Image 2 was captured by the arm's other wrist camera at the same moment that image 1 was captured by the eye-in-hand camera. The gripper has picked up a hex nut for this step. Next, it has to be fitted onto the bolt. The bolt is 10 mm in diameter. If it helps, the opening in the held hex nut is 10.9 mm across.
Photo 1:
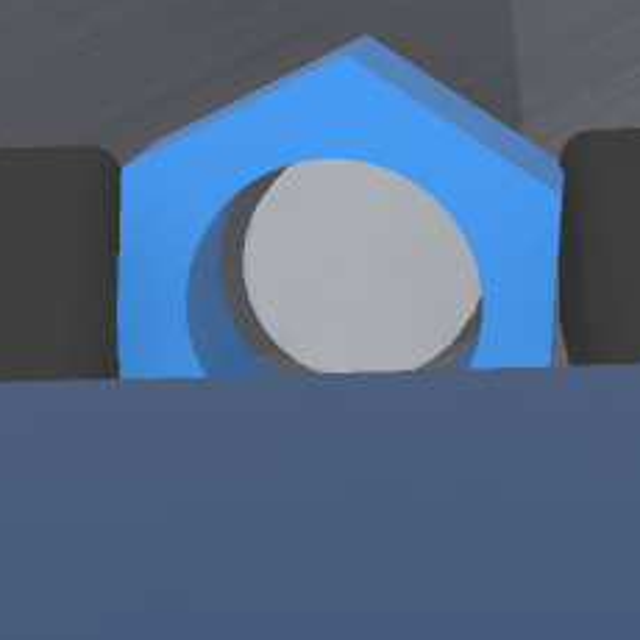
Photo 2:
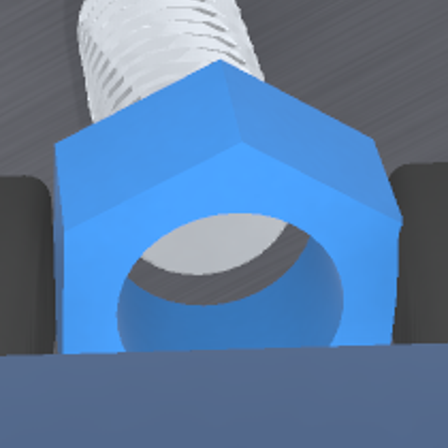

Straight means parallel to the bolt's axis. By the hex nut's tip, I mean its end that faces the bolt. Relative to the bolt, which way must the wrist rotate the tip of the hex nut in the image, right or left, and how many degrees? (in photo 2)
Left, 2 degrees
